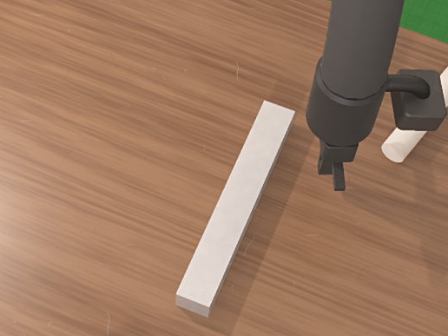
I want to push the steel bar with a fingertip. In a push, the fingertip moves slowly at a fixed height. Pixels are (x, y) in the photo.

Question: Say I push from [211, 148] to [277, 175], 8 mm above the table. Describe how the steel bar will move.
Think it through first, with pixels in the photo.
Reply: In the photo, it goes mostly right.
The center of mass is at [237, 205].
The push's line passes above the center of mass.
Pushing right, above the center of mass, turns it clockwise.
Answer: It slides, and turns clockwise by about 25° (seen from above).
